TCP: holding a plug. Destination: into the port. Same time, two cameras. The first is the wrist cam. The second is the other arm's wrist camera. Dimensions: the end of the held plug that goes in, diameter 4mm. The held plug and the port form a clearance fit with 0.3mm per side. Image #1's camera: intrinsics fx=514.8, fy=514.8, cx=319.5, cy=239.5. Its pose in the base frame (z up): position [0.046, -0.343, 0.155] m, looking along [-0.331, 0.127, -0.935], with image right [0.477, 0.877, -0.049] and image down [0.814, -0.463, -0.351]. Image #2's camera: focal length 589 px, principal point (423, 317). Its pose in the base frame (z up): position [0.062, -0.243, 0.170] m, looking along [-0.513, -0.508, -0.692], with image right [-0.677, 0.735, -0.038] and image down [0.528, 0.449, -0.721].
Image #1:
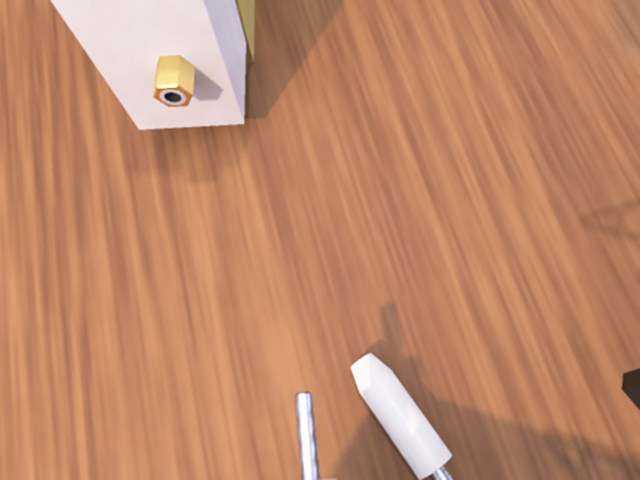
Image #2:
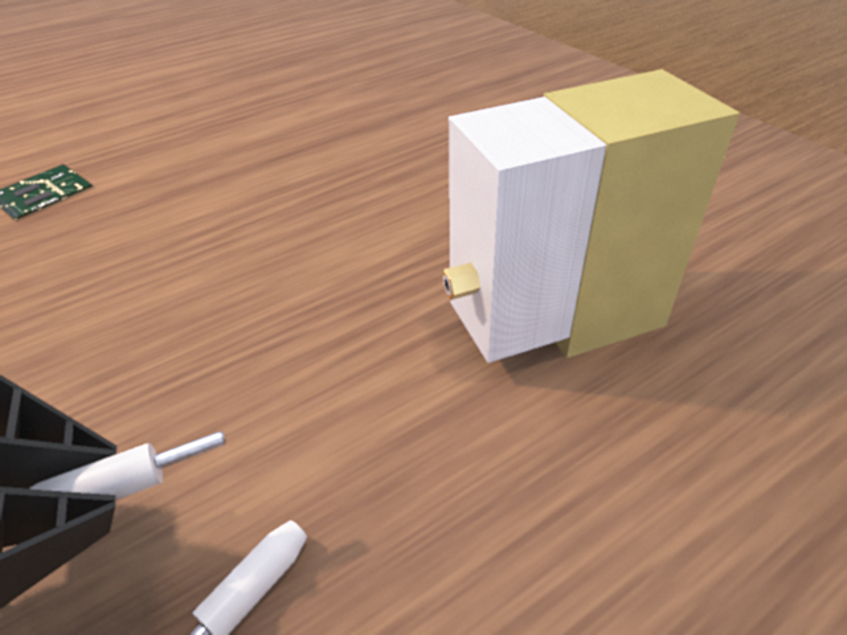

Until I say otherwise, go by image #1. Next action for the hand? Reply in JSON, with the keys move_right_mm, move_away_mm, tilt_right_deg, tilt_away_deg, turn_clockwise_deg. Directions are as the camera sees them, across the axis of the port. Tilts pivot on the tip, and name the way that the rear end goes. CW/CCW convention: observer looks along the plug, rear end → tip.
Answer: {"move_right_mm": -33.2, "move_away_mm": 7.1, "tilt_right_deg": -4, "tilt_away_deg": 1, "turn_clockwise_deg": 0}
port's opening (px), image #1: (172, 97)
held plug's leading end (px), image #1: (303, 391)
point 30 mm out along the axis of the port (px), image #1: (164, 197)
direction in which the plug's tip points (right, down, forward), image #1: [-0.10, -0.93, 0.35]
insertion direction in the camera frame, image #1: [-0.03, -0.94, 0.35]
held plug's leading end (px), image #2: (224, 437)
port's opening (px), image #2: (447, 285)
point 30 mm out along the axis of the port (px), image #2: (361, 308)
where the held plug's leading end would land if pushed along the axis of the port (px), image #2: (490, 354)
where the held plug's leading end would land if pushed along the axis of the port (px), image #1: (297, 91)
